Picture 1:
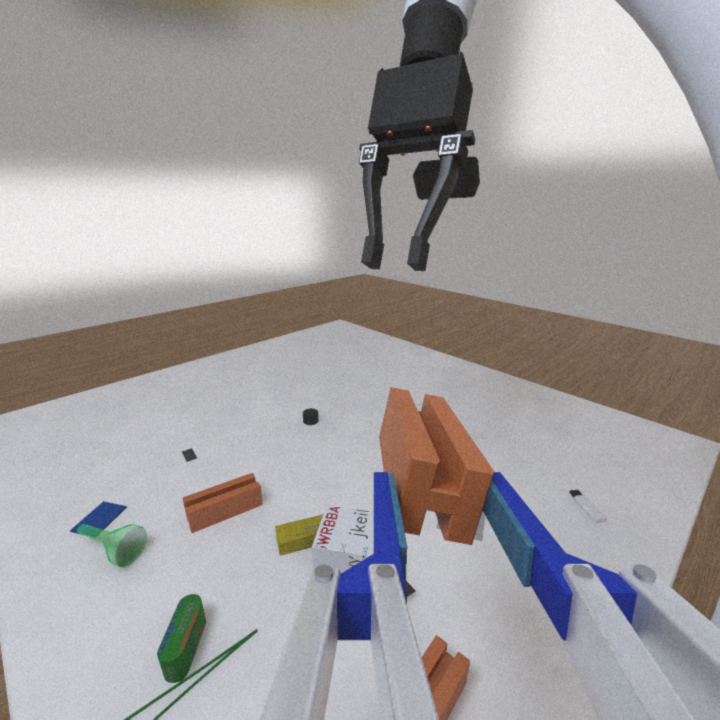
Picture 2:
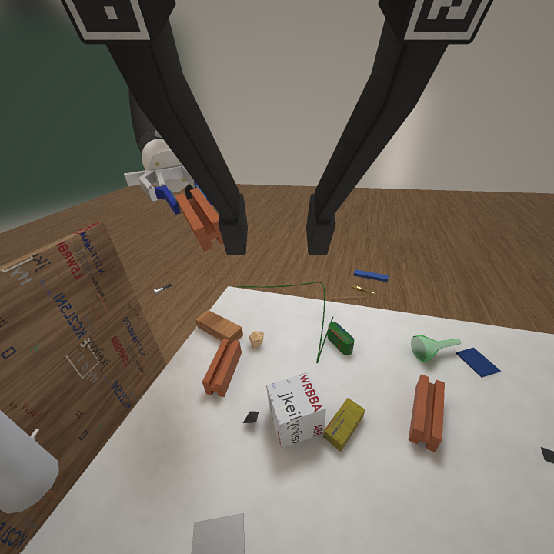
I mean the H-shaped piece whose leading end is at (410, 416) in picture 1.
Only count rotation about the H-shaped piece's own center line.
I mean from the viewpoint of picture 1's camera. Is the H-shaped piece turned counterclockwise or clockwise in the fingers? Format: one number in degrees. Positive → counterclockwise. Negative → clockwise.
-11

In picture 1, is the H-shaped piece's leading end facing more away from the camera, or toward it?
Away

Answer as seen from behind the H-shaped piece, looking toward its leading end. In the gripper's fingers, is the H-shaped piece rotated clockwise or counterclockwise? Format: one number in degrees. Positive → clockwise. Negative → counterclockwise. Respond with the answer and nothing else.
11
